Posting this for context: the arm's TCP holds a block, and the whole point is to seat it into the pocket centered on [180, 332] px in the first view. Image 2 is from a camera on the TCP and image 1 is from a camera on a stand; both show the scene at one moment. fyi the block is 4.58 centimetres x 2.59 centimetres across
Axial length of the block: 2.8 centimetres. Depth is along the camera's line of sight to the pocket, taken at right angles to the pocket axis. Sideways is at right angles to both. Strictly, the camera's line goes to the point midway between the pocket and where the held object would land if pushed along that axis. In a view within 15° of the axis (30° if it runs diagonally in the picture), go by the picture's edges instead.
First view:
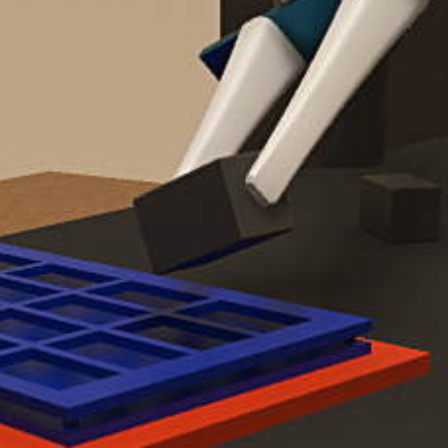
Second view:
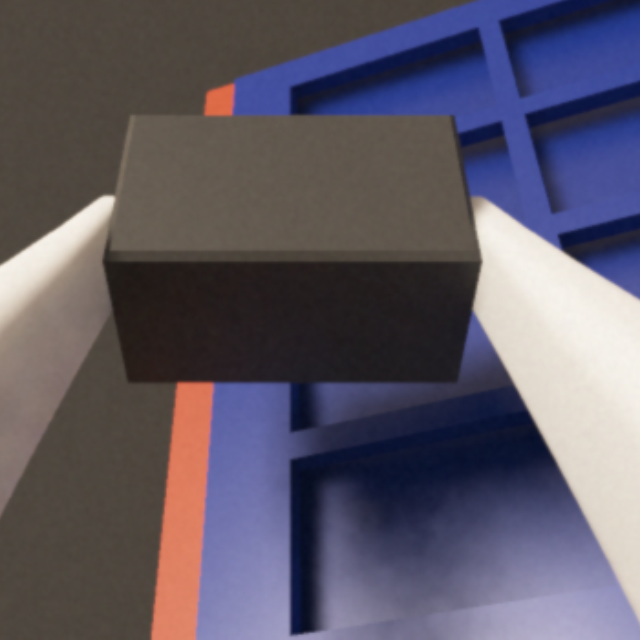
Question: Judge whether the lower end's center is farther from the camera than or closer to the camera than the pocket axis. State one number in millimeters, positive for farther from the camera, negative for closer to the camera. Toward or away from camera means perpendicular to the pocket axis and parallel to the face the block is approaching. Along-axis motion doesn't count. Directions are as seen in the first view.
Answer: -0.7
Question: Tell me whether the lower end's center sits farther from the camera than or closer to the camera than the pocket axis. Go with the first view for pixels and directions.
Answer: closer
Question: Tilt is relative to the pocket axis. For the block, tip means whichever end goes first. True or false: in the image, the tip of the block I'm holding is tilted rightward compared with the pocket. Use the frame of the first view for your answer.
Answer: True
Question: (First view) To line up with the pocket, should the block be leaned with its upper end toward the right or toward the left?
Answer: Its upper end should be leaned toward the right.
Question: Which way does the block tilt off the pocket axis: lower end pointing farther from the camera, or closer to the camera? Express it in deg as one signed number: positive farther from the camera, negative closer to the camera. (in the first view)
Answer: -16
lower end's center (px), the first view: [223, 253]
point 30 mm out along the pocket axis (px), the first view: [180, 247]
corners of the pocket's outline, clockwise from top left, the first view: [108, 327], [162, 314], [255, 336], [201, 351]
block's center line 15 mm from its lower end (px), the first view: [211, 211]
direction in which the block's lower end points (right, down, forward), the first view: [0.29, 0.96, 0.05]
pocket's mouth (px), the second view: [413, 334]
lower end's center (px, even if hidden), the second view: [292, 309]
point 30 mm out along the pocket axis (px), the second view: [353, 229]
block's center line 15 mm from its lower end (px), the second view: [292, 244]
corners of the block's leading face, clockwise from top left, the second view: [154, 246], [430, 246], [449, 380], [135, 380]
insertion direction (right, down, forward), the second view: [0.39, 0.69, 0.61]
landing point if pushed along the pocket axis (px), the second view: [356, 399]
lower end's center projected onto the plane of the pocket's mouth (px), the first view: [223, 332]
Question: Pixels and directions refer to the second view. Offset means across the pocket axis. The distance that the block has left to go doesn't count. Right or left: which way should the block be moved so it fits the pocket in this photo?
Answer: right
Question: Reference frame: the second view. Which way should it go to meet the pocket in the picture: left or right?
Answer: Right
